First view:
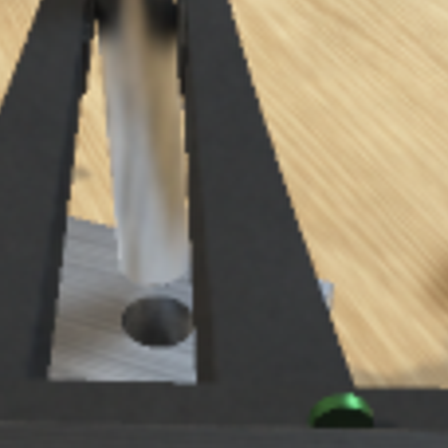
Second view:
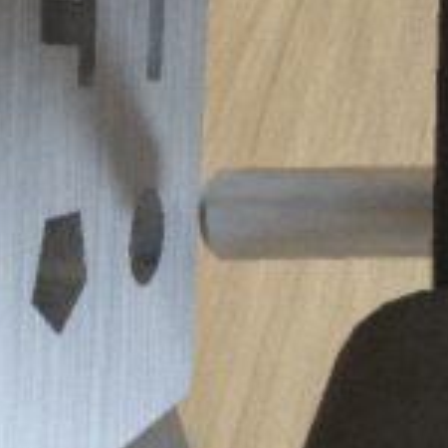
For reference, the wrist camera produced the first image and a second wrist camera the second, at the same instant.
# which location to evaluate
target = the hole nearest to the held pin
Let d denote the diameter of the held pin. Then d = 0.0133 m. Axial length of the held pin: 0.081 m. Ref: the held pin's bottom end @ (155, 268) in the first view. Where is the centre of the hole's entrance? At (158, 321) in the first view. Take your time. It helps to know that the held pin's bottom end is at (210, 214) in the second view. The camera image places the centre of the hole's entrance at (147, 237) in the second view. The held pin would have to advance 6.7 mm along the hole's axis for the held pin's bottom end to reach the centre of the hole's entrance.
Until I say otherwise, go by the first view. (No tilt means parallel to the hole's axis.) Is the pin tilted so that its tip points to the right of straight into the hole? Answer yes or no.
yes
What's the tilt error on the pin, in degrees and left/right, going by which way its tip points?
6° right
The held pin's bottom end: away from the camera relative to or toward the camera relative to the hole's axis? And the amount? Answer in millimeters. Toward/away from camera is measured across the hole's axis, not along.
6.6 mm away
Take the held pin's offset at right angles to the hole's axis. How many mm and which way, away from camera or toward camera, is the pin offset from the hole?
6.6 mm away from the camera.
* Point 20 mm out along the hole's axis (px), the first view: (163, 233)
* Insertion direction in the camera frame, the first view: [-0.05, 0.90, 0.43]
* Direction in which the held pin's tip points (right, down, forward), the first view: [0.05, 0.90, 0.43]
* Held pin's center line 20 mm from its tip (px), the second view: (351, 212)
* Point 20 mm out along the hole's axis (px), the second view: (294, 248)
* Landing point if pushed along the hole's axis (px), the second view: (163, 211)
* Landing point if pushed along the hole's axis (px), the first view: (154, 295)
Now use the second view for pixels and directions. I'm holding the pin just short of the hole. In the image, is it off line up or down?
up
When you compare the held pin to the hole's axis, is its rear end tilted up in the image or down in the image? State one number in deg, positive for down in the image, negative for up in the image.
-5
